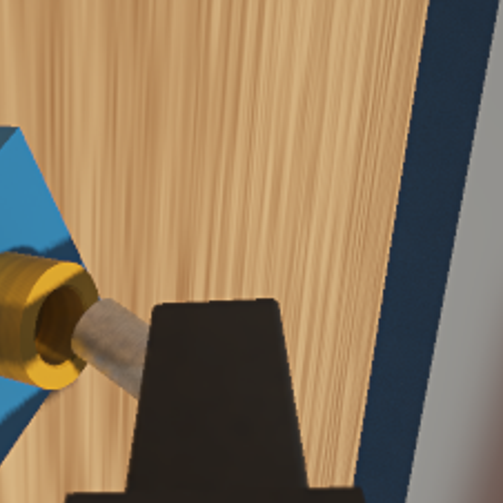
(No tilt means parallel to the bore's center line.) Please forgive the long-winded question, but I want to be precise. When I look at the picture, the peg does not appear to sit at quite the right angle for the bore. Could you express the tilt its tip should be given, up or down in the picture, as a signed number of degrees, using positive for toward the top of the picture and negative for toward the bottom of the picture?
-21°

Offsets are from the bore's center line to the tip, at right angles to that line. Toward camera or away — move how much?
2 mm toward the camera.

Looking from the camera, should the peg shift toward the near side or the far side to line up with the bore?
Near side

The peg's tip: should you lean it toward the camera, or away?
away

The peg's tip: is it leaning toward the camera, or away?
toward

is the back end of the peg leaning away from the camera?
yes

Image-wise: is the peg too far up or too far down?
Too far up

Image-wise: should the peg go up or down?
Down
